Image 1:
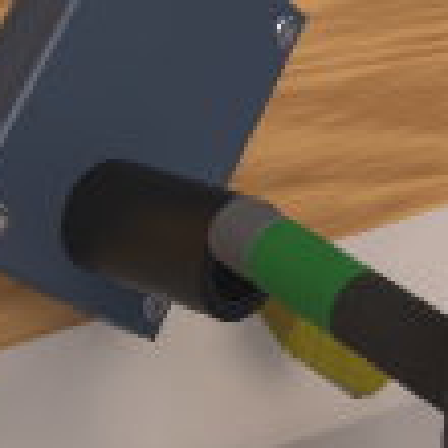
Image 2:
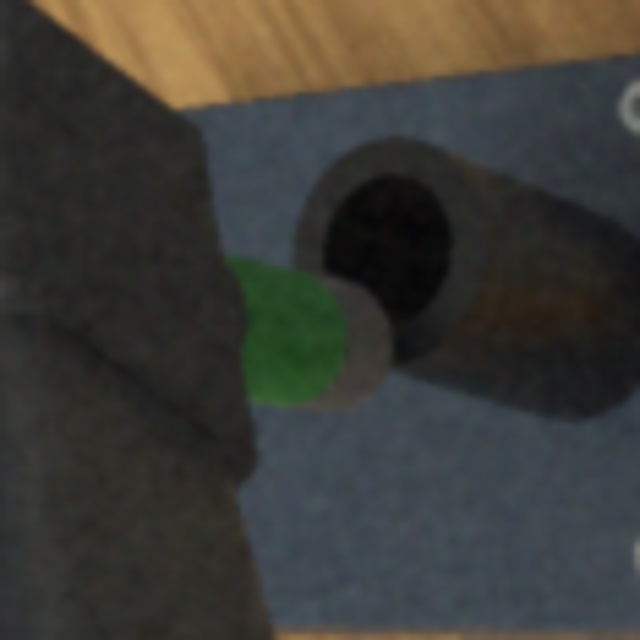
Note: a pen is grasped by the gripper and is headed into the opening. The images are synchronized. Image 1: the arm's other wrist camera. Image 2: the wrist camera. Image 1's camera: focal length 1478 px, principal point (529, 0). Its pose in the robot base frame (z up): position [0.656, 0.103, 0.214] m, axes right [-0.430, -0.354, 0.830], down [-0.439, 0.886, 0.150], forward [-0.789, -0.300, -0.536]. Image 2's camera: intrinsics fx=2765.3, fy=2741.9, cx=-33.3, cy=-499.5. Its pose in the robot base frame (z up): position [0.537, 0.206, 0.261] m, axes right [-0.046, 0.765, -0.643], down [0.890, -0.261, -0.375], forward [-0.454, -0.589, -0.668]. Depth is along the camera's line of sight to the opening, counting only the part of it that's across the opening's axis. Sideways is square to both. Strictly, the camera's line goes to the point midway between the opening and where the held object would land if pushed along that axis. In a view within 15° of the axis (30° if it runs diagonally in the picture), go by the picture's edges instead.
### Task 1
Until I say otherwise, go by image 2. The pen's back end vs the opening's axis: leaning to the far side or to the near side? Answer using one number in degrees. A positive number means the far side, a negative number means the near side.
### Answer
-12
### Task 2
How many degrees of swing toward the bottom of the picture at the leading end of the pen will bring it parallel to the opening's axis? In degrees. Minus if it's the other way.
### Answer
2
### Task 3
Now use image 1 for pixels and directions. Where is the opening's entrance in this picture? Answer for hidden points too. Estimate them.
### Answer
(244, 260)
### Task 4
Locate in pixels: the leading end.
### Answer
(234, 226)
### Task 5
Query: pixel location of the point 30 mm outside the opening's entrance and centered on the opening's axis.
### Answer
(408, 315)
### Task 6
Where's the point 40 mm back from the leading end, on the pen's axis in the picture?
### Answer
(420, 347)
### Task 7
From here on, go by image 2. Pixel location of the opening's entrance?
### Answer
(386, 249)
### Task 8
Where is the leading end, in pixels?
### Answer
(336, 346)
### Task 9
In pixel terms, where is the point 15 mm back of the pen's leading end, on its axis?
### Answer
(258, 332)
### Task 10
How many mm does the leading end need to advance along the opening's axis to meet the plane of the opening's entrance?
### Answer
2.4 mm
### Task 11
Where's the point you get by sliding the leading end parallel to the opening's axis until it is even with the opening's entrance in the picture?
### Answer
(353, 351)
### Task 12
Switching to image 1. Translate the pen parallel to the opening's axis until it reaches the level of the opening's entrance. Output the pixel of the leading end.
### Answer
(222, 222)
